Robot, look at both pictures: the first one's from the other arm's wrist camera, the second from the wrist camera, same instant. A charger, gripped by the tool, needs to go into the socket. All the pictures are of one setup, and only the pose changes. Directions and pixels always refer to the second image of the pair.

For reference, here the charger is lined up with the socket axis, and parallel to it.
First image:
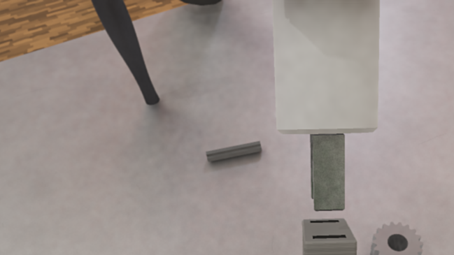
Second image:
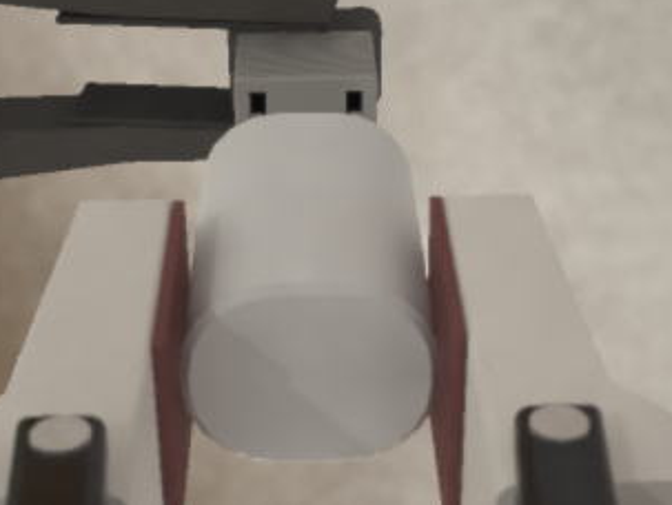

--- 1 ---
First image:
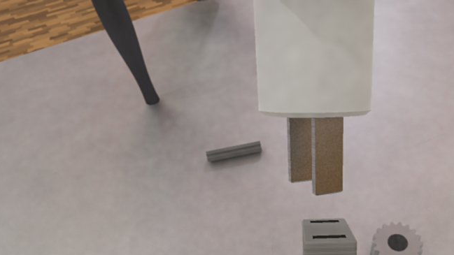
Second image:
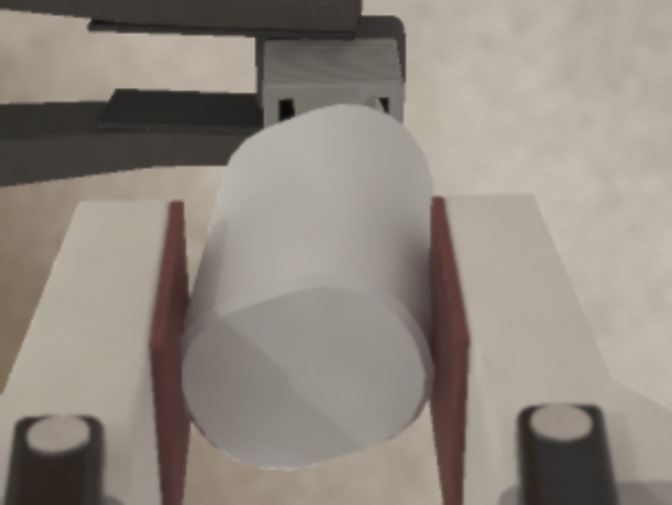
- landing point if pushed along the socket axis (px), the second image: (333, 103)
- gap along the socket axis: 9.6 mm
